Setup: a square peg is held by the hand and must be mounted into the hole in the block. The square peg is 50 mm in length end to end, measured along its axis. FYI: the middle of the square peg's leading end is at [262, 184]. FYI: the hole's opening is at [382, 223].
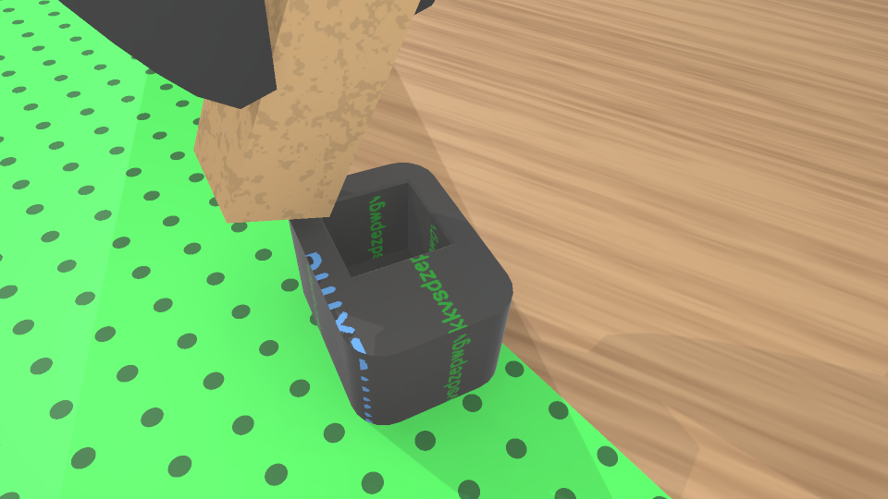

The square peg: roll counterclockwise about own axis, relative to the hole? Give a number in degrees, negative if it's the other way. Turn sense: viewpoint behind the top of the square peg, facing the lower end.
5

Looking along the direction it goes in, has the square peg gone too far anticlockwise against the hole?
Yes

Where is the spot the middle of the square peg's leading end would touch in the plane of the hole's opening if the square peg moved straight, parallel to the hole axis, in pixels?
[270, 215]

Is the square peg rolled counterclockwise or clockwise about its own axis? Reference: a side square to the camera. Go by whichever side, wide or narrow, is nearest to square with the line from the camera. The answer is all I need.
Counterclockwise

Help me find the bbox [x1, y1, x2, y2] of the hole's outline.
[316, 180, 451, 275]

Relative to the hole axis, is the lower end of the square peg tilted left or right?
Left

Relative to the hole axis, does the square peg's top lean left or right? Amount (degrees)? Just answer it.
Right, 23°

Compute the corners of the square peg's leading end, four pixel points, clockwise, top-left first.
[193, 150], [291, 152], [329, 216], [226, 223]

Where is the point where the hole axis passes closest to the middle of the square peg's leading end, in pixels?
[381, 192]

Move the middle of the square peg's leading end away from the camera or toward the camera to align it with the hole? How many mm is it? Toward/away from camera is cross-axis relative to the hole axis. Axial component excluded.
Toward, 6.8 mm

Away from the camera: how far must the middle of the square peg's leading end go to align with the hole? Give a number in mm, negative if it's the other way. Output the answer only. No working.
-6.8

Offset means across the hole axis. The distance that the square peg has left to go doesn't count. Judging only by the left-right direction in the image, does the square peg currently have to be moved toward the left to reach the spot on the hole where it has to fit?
No

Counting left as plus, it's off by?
23.4 mm

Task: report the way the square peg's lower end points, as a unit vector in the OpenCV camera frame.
[-0.43, 0.69, 0.59]
